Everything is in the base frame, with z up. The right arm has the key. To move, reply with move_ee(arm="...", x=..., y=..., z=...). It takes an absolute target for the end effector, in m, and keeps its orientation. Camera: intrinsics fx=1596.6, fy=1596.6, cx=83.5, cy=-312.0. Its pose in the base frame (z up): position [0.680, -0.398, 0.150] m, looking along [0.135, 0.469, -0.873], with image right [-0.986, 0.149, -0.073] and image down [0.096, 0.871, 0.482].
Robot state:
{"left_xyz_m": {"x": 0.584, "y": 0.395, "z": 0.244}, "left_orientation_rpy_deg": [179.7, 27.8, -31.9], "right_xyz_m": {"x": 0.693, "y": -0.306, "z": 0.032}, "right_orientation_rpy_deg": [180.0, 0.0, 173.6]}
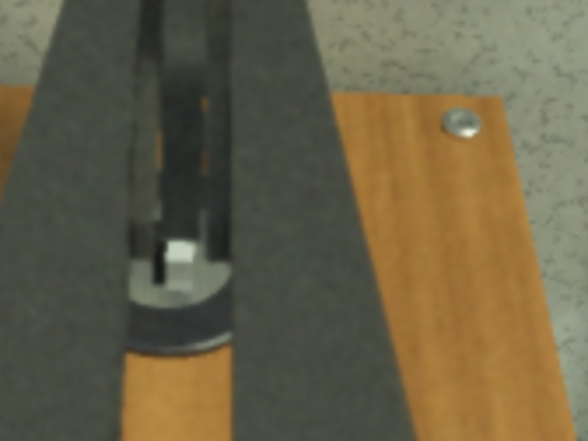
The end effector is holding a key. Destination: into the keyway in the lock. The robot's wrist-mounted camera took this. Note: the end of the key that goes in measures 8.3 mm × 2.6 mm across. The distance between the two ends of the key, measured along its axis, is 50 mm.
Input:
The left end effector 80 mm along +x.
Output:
move_ee(arm="left", x=0.664, y=0.395, z=0.244)
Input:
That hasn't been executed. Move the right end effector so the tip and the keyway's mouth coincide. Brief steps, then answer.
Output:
Now at {"x": 0.693, "y": -0.306, "z": 0.032}
Move by {"x": 0.001, "y": 0.000, "z": -0.004}
x: 0.693 + 0.001 = 0.694
y: -0.306 + 0.000 = -0.306
z: 0.032 - 0.004 = 0.028
=> move_ee(arm="right", x=0.694, y=-0.306, z=0.028)
